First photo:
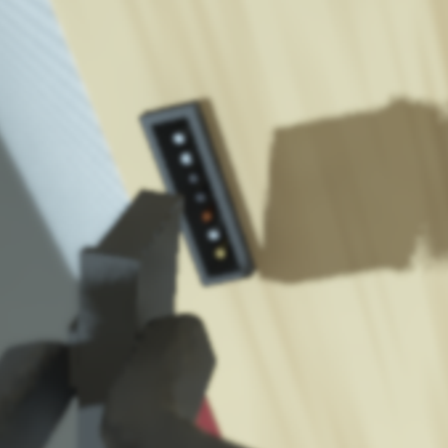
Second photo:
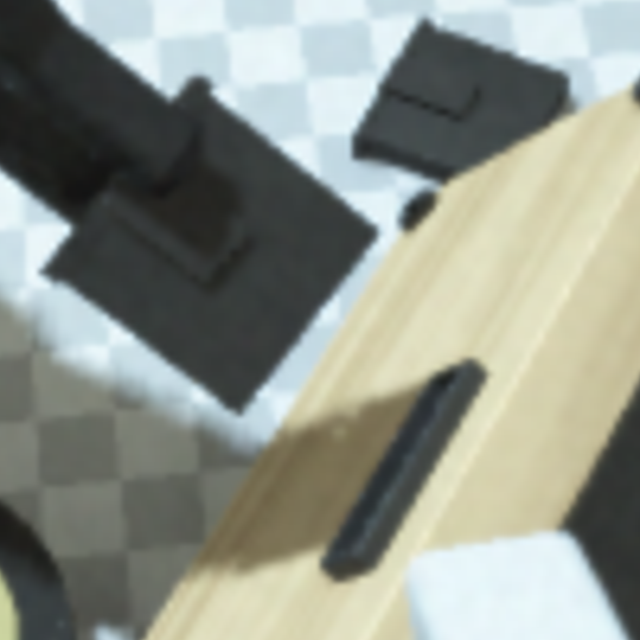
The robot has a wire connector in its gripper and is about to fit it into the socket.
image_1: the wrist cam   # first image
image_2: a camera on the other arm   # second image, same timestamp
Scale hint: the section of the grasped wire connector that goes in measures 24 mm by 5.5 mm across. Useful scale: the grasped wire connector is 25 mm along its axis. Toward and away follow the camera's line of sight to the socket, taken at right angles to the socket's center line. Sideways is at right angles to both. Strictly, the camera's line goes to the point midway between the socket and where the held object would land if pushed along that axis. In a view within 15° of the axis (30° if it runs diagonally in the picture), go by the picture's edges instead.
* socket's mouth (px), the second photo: [394, 459]
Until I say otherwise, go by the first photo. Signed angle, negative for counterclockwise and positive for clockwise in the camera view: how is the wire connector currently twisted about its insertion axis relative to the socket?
24°
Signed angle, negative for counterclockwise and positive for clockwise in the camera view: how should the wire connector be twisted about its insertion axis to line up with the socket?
-24°
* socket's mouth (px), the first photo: [197, 201]
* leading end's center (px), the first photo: [157, 276]
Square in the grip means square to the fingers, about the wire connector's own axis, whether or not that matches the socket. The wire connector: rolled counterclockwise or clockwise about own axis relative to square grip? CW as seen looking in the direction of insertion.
clockwise
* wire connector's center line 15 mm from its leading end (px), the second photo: [193, 232]
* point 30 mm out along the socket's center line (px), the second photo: [175, 281]
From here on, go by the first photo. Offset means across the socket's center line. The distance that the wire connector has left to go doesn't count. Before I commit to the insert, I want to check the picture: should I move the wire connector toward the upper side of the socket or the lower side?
Move it toward the upper side in the picture.
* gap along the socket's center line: 16.9 mm
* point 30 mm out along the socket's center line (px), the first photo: [141, 282]
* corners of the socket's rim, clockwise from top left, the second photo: [432, 378], [460, 366], [353, 546], [326, 555]
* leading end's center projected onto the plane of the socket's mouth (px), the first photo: [186, 232]
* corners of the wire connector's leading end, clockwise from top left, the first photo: [139, 186], [183, 194], [173, 358], [132, 352]
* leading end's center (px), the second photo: [307, 322]
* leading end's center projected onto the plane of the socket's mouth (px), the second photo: [428, 423]
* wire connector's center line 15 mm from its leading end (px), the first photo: [128, 325]
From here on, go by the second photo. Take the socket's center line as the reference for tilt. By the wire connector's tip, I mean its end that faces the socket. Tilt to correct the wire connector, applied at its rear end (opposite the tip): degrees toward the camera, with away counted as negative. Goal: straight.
2°
